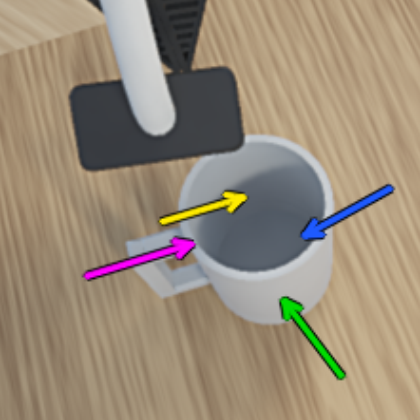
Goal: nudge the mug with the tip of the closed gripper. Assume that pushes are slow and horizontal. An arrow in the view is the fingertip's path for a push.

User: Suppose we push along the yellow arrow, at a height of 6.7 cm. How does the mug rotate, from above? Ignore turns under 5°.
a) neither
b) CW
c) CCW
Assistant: b
